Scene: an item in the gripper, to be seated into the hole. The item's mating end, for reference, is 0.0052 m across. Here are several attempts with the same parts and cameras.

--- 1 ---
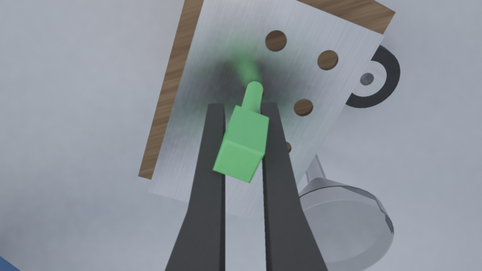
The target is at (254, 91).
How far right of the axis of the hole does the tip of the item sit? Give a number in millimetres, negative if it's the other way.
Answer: 0.1

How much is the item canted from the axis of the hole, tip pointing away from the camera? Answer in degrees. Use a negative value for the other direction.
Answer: 1

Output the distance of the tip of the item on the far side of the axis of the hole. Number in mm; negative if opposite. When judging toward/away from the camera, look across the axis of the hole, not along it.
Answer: -1.2

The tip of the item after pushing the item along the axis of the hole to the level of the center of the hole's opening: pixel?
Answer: (254, 87)

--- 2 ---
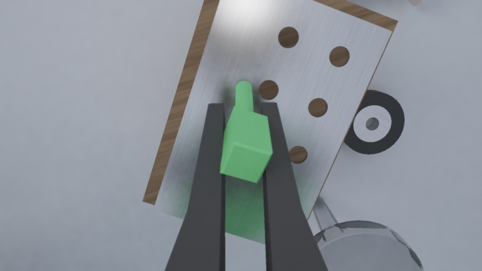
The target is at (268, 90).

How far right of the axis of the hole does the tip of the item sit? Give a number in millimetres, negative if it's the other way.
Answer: -8.1

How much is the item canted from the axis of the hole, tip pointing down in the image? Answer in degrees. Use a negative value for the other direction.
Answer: -16

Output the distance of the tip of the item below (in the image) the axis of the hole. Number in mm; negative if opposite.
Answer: -0.8

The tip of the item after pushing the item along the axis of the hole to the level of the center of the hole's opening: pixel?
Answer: (243, 87)

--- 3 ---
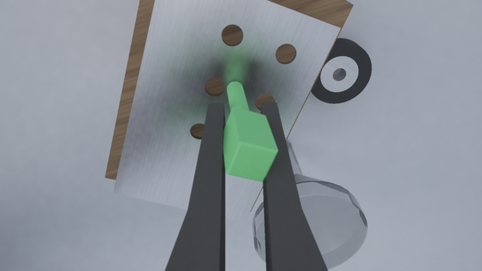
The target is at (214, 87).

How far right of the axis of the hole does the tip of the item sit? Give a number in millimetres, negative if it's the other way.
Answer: 6.4

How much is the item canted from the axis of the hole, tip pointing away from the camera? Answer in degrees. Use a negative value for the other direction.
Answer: 0

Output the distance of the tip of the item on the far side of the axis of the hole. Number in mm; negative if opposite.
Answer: 0.4

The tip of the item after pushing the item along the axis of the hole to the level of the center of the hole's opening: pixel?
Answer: (234, 88)

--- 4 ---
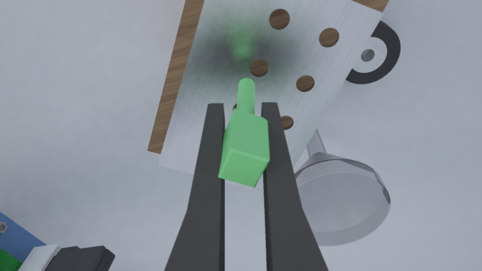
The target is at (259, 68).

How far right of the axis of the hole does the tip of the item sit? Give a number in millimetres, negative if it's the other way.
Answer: -4.5

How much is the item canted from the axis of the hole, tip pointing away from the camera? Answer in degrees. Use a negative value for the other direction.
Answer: 0

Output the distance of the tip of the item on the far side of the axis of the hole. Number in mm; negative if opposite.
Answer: 1.0

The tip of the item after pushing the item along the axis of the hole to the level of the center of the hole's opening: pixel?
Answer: (246, 72)
